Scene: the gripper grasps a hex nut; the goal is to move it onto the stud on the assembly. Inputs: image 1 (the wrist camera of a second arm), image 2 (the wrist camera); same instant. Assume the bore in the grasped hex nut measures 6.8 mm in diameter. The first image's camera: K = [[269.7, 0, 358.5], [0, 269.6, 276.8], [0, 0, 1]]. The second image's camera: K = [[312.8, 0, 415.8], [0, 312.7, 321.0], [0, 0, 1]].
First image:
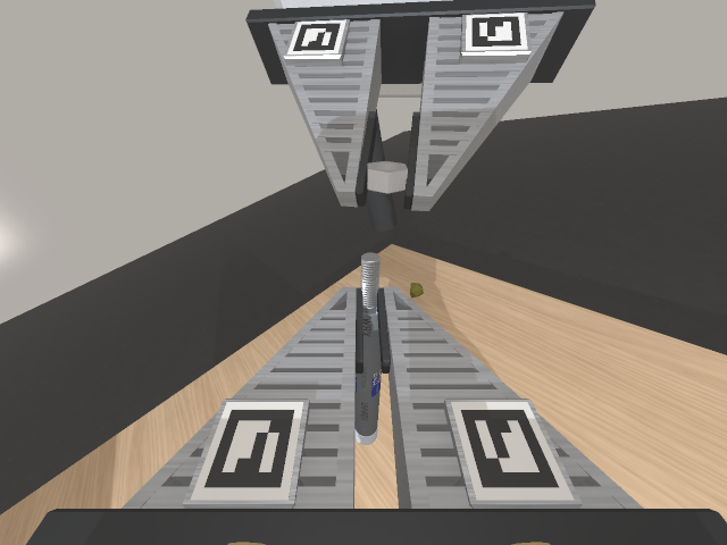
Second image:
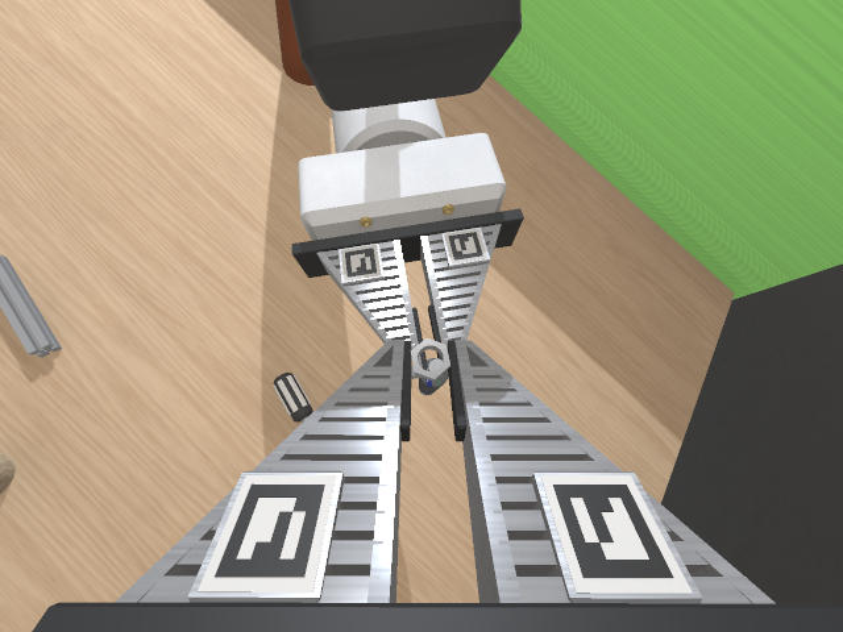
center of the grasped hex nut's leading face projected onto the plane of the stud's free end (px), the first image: [381, 256]
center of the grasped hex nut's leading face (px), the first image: [385, 186]
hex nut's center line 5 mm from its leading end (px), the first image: [387, 166]
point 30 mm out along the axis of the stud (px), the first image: [373, 147]
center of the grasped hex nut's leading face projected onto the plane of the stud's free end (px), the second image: [427, 370]
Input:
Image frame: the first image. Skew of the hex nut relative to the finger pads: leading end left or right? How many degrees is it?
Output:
left, 1 degree
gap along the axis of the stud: 21 mm
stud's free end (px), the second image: [437, 366]
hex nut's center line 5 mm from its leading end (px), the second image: [430, 358]
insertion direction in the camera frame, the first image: [0.00, 0.83, 0.56]
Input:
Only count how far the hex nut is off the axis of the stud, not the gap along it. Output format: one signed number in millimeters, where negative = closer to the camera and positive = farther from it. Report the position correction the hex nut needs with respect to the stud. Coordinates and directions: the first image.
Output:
-1
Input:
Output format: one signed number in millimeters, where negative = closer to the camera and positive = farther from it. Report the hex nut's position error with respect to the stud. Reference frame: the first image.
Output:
1
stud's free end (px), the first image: [370, 256]
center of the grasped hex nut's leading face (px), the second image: [429, 361]
